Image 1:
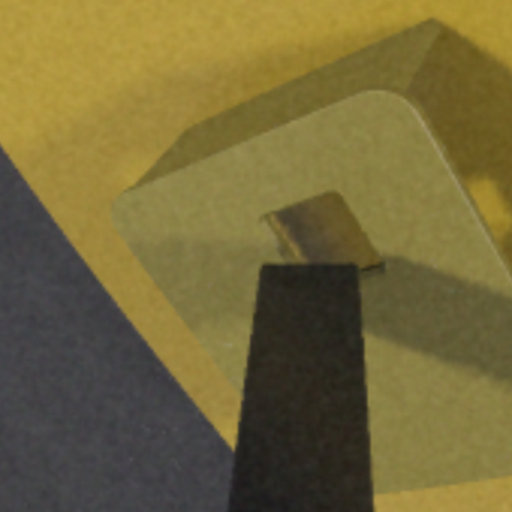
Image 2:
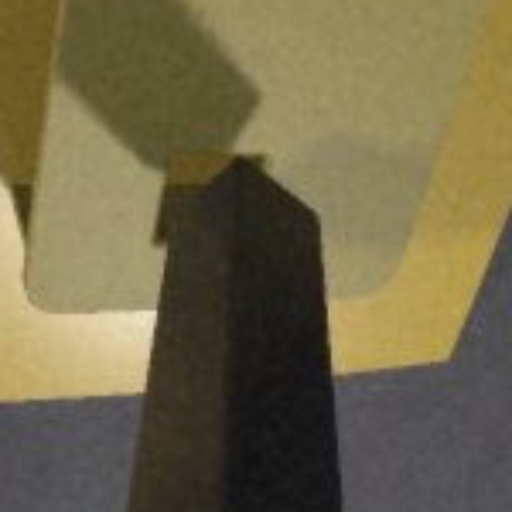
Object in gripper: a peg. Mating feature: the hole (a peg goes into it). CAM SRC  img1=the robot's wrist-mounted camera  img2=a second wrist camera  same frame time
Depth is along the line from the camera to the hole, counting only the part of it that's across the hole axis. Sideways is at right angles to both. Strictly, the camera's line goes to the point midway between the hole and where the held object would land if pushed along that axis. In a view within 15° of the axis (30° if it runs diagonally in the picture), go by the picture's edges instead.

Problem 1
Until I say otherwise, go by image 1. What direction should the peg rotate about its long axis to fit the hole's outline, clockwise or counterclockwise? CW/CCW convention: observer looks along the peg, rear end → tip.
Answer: Counterclockwise
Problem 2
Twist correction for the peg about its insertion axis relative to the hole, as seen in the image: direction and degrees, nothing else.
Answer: counterclockwise 29.6°
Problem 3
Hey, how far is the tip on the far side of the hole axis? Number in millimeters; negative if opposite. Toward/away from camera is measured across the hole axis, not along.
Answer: 3.0
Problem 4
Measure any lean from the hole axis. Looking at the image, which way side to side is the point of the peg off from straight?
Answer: Left
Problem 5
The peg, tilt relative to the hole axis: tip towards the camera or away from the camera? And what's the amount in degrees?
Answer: 17.7° away
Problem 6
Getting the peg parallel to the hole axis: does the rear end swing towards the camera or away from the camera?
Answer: Away
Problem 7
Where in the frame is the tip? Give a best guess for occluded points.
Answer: (310,306)
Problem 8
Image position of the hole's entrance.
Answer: (321,244)
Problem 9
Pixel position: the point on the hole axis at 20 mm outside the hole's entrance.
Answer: (284,309)
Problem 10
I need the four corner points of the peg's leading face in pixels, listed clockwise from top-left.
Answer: (259,264), (359,262), (359,345), (264,346)
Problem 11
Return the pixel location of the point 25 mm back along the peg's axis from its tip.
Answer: (307,386)
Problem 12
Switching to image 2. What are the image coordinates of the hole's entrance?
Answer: (212,201)
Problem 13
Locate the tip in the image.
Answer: (245,220)
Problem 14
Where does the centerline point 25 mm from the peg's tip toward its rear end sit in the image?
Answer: (241,312)
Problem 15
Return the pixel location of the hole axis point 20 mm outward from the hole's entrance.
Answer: (251,270)
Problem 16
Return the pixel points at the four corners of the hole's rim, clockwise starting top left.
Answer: (173,157), (270,157), (248,241), (155,244)
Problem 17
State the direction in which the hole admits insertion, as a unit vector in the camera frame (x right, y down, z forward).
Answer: [-0.35, -0.45, 0.82]
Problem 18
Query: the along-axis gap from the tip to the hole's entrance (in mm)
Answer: 13.0
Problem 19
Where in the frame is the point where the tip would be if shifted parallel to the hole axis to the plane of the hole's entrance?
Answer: (219,177)
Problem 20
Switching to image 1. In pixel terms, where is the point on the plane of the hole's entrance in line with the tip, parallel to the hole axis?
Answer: (333,264)
